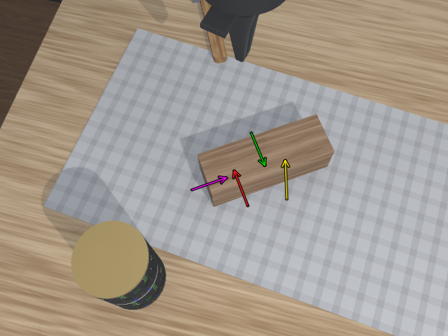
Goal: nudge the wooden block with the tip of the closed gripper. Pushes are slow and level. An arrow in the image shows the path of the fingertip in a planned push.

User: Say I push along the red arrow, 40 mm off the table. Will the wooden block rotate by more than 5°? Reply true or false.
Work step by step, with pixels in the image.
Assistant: The push goes from (247, 205) to (234, 170).
In the image, it goes mostly up.
The center of mass is at (264, 160). Projected to the push's height, it's at (265, 155).
The push's line passes left of the center of mass.
Pushing up, left of the center of mass, turns it clockwise.
Answer: true
